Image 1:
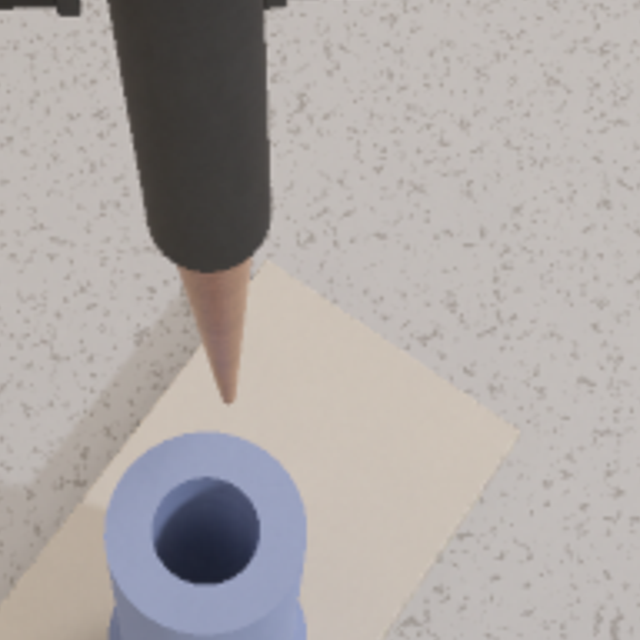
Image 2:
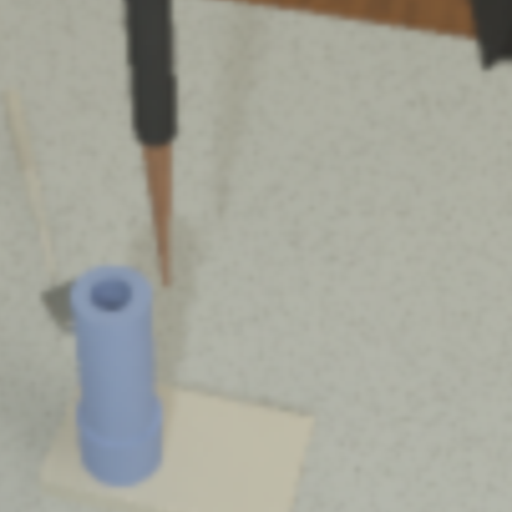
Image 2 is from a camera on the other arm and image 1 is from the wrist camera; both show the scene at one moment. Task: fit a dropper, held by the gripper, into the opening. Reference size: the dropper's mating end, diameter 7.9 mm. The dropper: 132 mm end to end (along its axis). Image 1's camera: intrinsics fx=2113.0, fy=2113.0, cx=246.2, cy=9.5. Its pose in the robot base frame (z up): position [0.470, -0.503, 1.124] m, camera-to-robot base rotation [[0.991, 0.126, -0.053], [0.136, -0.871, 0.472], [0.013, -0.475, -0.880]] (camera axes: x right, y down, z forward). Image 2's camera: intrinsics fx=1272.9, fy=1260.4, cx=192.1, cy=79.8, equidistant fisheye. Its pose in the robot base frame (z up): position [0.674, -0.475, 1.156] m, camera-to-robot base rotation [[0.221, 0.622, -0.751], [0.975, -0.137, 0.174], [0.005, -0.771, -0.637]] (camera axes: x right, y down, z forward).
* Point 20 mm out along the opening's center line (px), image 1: [205, 476]
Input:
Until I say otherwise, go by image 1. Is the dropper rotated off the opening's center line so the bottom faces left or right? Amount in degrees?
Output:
Right, 2.1 degrees
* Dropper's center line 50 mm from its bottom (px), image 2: [156, 141]
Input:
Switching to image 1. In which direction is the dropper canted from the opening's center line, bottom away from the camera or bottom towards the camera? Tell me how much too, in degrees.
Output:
Away, 1.4 degrees
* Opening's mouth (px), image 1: [205, 530]
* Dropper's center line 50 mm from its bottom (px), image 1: [210, 225]
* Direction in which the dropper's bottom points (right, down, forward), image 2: [0.03, 0.79, 0.62]
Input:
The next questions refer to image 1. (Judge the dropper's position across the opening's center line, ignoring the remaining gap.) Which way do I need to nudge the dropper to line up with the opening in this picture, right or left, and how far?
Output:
Left, 2.3 mm
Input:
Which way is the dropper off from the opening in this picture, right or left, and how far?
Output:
Right, 2.3 mm
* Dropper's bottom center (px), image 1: [228, 397]
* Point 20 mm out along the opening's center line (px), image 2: [108, 242]
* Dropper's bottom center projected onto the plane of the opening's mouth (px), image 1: [228, 397]
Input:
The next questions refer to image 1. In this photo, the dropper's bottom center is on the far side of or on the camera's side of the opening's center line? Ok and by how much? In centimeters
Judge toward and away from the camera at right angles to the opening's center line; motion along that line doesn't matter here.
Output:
Far side, 1.42 cm
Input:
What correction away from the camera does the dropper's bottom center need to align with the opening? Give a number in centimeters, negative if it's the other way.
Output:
-1.42
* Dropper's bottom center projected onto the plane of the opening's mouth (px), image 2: [166, 286]
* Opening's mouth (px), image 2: [111, 294]
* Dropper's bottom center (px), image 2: [166, 286]
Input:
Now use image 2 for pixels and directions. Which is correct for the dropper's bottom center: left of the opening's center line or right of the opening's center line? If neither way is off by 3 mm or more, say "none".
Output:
Right
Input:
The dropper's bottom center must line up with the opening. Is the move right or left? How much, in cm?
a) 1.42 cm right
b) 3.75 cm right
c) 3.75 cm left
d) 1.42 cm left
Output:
d
